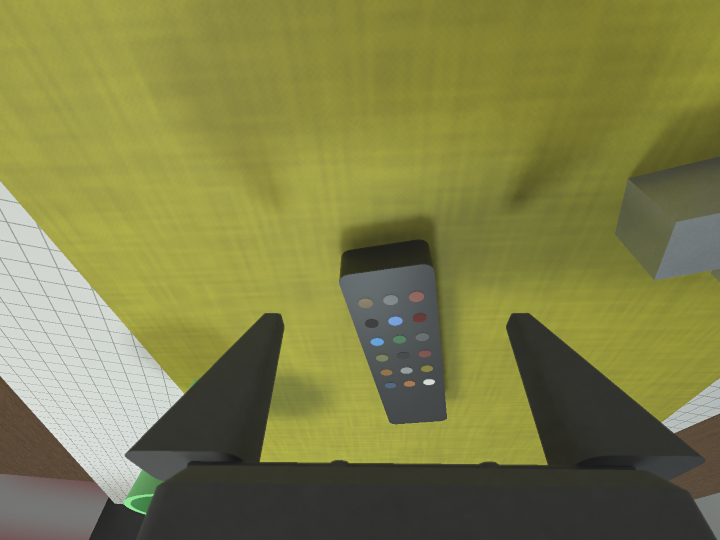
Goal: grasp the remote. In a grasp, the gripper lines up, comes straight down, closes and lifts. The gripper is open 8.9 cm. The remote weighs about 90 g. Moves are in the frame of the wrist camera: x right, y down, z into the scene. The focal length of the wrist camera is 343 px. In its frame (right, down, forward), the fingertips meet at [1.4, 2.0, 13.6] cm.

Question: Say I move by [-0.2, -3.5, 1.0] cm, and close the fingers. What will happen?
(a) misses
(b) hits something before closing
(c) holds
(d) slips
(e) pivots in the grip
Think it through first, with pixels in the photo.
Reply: Open fingertips: [284, 235] and [494, 233]
Their height above the table: 0.8 cm
Way in: clear.
Between the pads: nothing. They close 0.3 cm to the side of it.
Answer: a

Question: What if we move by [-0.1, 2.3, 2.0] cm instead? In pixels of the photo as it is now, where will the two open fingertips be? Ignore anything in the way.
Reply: [291, 363] and [486, 364]

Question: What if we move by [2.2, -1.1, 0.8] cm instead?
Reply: [338, 292] and [551, 291]

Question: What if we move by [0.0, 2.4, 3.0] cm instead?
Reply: [296, 360] and [481, 360]
